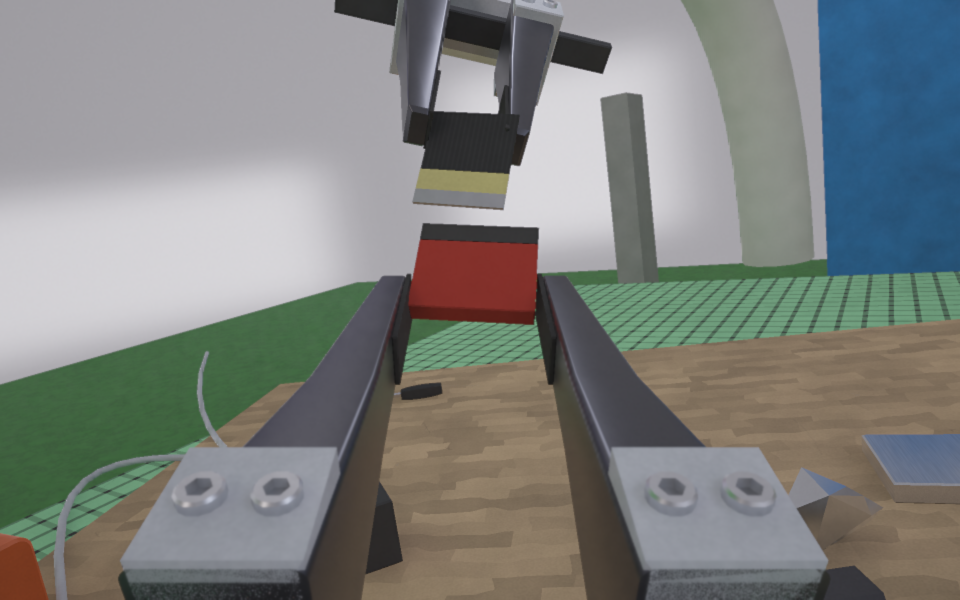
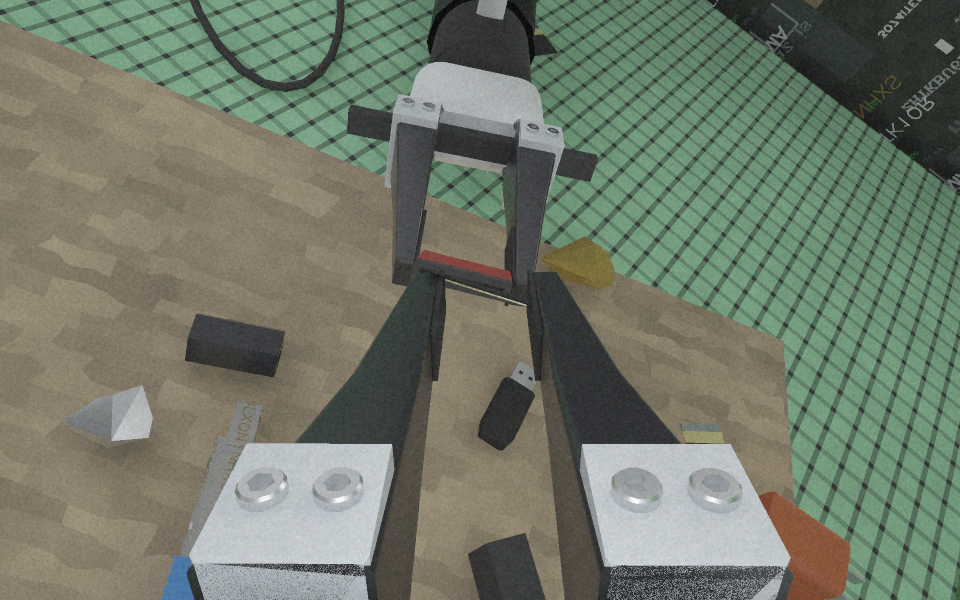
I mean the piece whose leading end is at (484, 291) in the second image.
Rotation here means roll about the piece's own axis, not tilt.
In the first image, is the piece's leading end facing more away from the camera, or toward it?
Toward

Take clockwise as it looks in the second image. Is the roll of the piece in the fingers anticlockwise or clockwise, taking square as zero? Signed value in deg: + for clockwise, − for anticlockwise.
18

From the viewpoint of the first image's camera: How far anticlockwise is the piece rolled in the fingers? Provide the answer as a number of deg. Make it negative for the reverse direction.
18

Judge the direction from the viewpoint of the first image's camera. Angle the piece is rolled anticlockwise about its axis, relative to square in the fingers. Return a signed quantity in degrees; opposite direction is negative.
18

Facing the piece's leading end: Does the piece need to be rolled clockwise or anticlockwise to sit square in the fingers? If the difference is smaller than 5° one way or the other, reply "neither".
Clockwise
